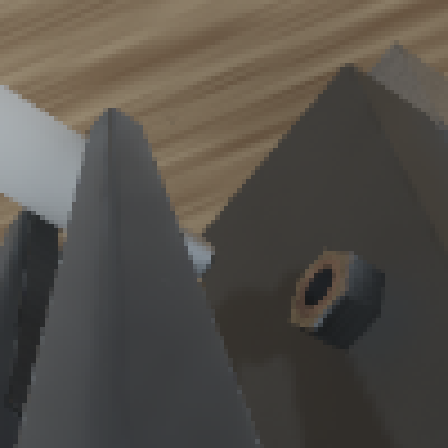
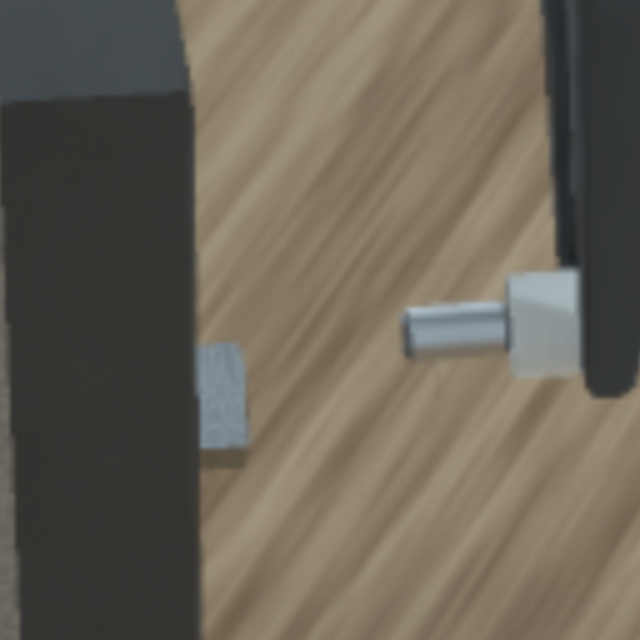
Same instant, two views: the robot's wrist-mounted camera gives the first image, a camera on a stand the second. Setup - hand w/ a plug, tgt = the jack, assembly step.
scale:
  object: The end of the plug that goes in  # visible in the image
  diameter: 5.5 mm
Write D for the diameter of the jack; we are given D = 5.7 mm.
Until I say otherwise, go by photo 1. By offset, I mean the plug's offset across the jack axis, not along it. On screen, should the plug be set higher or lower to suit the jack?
higher
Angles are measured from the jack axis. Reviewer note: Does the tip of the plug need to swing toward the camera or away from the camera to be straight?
The tip needs to swing 3° toward the camera.
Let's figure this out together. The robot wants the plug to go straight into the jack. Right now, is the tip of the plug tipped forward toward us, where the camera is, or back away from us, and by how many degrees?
Back away from us, 3 degrees.
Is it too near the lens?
Yes
